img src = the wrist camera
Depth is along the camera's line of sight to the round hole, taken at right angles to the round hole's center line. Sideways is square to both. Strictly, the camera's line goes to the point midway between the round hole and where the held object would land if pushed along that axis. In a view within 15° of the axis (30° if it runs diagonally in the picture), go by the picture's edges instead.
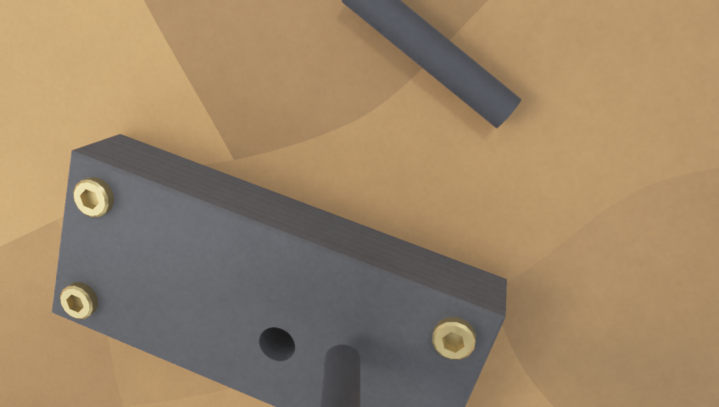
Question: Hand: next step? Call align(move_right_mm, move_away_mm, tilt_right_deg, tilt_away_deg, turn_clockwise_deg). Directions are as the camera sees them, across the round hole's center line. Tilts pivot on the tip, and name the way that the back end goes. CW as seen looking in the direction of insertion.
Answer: align(-9.6, 6.1, -14, 2, 0)
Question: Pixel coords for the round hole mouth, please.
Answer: (277, 344)
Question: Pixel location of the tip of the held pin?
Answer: (342, 359)
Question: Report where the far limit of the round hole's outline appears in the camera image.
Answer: (269, 358)
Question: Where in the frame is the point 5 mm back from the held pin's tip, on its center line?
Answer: (341, 382)
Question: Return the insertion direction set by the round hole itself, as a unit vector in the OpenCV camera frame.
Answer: [0.24, -0.31, 0.92]
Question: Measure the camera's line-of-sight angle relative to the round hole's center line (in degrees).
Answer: 37°
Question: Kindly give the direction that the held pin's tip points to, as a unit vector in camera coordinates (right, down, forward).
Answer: [0.01, -0.40, 0.92]
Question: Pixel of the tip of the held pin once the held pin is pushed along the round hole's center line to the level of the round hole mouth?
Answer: (347, 348)
